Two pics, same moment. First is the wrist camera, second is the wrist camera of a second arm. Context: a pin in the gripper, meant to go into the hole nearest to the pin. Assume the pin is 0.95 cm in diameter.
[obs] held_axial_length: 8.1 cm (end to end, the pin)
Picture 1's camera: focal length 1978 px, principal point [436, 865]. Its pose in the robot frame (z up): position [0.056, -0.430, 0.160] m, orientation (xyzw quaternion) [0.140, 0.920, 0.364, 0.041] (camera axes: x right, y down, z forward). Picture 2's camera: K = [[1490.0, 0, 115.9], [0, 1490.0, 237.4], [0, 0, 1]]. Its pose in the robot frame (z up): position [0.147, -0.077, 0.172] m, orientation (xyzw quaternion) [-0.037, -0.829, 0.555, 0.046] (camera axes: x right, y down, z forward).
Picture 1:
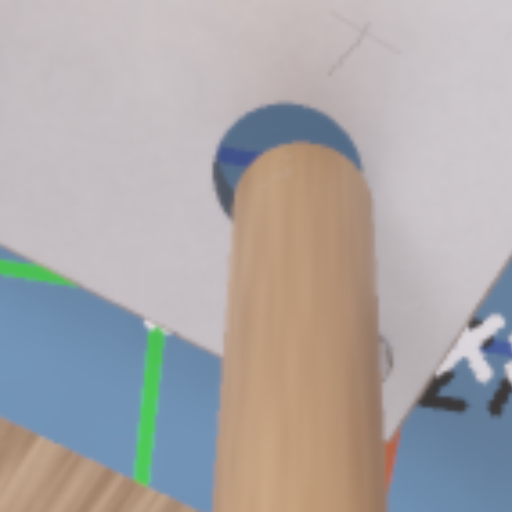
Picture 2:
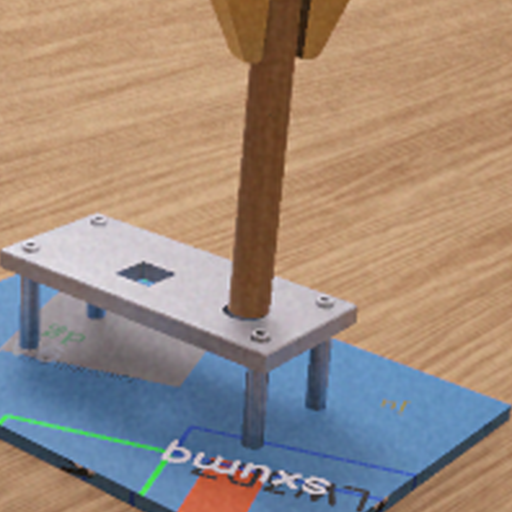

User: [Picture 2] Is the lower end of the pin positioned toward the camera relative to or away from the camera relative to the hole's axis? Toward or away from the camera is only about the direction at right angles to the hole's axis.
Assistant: Toward
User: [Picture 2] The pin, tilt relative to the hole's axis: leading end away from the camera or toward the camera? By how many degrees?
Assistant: Away, 0.3 degrees
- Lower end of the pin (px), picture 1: [303, 211]
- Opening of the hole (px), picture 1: [288, 177]
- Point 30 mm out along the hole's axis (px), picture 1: [273, 402]
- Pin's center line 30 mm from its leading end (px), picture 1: [301, 444]
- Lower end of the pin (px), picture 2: [249, 309]
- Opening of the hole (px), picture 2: [245, 311]
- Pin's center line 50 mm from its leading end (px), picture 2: [269, 95]
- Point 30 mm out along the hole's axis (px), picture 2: [254, 186]
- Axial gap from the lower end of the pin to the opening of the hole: 1.5 mm
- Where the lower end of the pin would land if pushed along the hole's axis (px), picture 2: [248, 314]
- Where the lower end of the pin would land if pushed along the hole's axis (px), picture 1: [304, 201]
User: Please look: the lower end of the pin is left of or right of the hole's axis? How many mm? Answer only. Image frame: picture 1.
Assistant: Right, 1.2 mm
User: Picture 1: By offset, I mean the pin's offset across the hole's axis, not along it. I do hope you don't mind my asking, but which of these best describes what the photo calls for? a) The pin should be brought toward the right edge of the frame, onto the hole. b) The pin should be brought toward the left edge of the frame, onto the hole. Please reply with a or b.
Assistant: b
